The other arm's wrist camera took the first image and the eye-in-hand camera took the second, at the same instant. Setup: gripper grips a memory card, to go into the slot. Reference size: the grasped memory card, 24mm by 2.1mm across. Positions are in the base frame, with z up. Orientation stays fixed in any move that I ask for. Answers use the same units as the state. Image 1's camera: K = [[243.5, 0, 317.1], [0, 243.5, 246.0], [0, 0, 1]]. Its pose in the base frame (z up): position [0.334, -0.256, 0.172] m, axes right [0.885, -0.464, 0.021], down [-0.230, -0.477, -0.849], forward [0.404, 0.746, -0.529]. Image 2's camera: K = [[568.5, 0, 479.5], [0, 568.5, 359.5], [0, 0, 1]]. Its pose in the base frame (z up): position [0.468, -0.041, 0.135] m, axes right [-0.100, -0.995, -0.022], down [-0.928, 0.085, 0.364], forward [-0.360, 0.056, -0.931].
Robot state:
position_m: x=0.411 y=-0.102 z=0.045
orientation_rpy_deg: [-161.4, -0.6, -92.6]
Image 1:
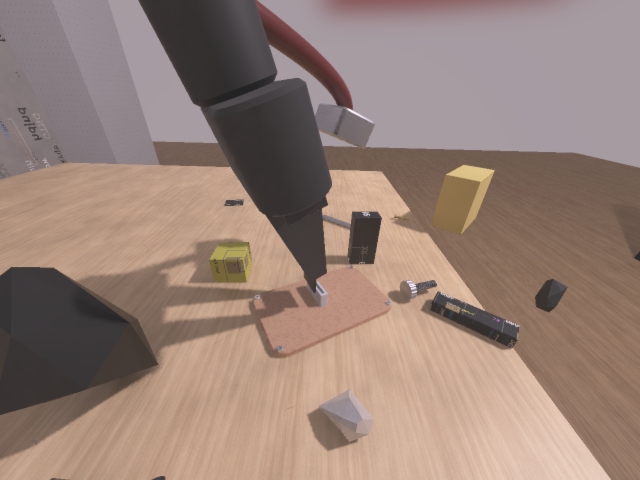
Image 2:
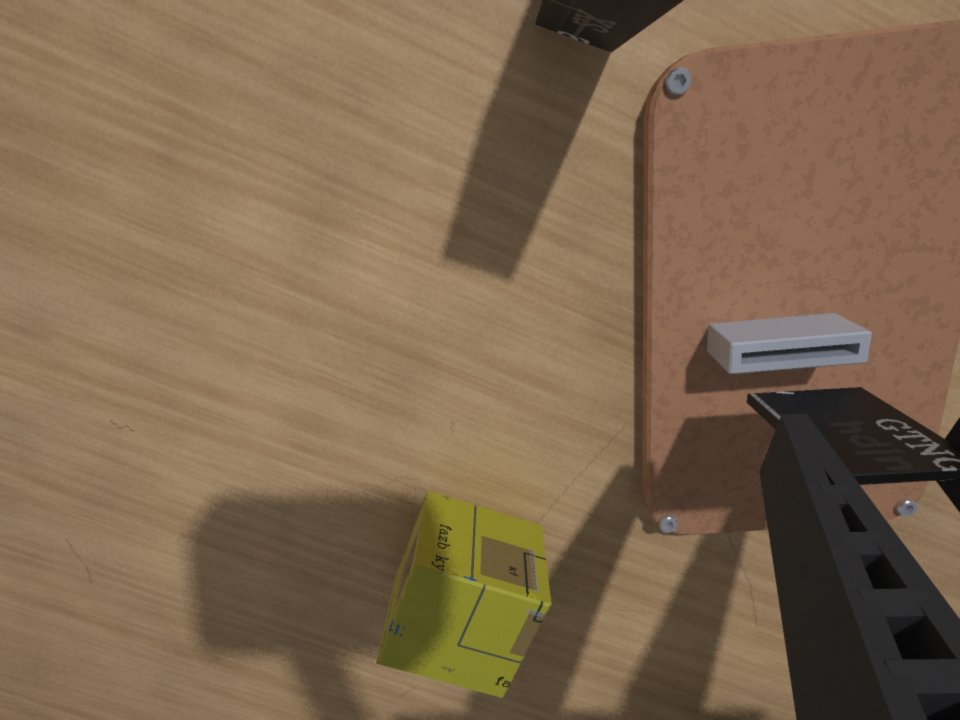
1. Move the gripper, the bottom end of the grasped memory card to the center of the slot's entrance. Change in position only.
x=0.008 y=0.000 z=-0.004

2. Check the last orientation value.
[-161.4, -0.6, -92.6]

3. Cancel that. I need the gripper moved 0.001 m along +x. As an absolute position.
x=0.412 y=-0.102 z=0.045
